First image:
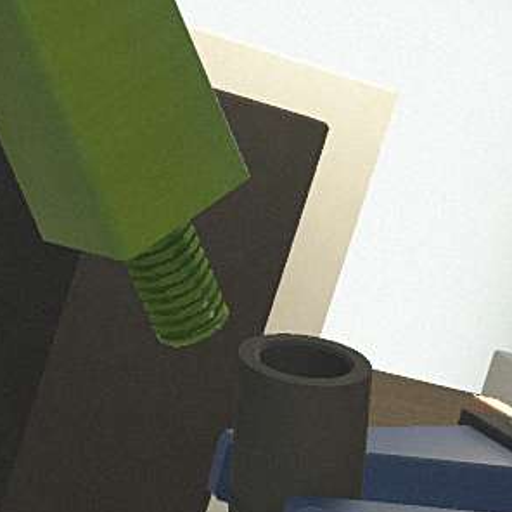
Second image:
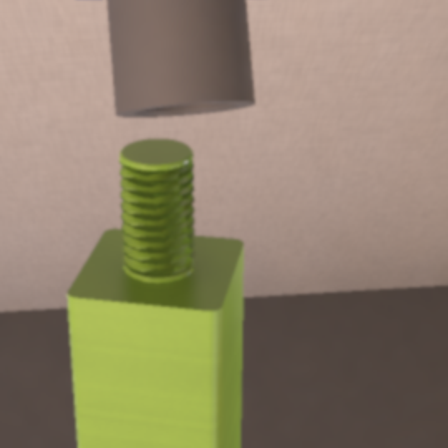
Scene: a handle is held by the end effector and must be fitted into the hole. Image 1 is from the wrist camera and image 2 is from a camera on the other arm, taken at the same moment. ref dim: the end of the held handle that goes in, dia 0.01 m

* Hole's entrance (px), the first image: (304, 358)
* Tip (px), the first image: (193, 325)
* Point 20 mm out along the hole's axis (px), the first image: (315, 204)
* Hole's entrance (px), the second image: (185, 109)
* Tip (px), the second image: (156, 151)
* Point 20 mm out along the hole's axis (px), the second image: (199, 280)
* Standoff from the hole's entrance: 0.004 m
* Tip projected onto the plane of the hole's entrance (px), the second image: (153, 121)
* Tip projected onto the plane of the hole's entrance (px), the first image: (191, 354)
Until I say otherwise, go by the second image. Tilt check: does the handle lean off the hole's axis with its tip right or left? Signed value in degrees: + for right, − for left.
3
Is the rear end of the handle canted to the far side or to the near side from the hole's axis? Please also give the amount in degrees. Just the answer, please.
25° to the far side
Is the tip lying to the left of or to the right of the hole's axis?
Left
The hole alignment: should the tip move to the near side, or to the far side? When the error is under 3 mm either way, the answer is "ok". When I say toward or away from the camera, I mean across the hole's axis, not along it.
Near side
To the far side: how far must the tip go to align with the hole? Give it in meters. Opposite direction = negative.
-0.014
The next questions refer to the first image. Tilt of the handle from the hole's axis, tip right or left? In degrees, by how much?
24° right
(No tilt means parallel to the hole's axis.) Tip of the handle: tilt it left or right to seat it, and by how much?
Left by 24°
